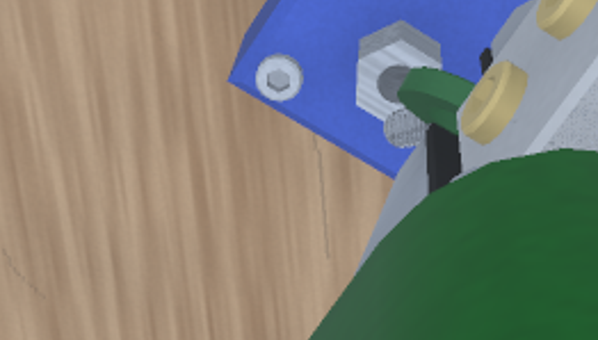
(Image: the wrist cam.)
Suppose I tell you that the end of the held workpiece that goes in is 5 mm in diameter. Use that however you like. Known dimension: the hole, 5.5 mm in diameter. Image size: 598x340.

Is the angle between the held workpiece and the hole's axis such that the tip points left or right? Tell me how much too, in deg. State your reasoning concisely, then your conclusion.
Tip at [401, 128]
20 mm back along its center line: [453, 119]
If it were straight, that would be at [400, 201]
The difference has a component of 52.1 px right
At about 8.9 px/mm, that's 52.1 / 8.9 = 5.9 mm
Its tail end leans asin(5.9 / 20) = 17° that way, so its tip points left
Final answer: Left, 17 deg
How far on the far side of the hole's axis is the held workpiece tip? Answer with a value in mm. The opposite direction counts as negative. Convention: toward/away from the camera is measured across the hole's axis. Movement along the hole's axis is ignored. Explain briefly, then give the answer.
Tip at [401, 128], hole at [398, 84]
Gap along the axis ≈ 6.4 mm
Pushed straight in, it lands at [401, 109]
Its miss has a component of 24.2 px farther from the camera
Scale that way ≈ 6.96 px/mm
Offset = 24.2 / 6.96 = 3.5 mm
Final answer: 3.5
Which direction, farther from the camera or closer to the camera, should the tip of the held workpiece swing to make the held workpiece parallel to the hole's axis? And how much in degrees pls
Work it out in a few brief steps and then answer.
Tip at [401, 128]
20 mm back along its center line: [453, 119]
If it were straight, that would be at [400, 201]
The difference has a component of 71.0 px closer to the camera
At about 8.06 px/mm, that's 71.0 / 8.06 = 8.8 mm
Its tail end leans asin(8.8 / 20) = 26° that way, so its tip points farther from the camera
Final answer: Closer, 26 deg
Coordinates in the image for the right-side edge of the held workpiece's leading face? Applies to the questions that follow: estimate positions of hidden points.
[419, 129]
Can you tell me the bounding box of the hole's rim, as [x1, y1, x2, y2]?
[377, 65, 419, 103]
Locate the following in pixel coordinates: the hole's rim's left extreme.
[377, 84]
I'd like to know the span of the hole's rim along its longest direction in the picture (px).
42 px
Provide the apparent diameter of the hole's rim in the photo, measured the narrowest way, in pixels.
38 px
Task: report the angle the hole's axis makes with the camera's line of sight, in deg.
22 deg
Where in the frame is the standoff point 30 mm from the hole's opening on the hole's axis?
[397, 188]
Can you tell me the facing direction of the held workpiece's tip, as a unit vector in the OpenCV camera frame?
[-0.32, 0.11, 0.94]
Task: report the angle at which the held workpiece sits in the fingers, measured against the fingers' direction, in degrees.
32 deg
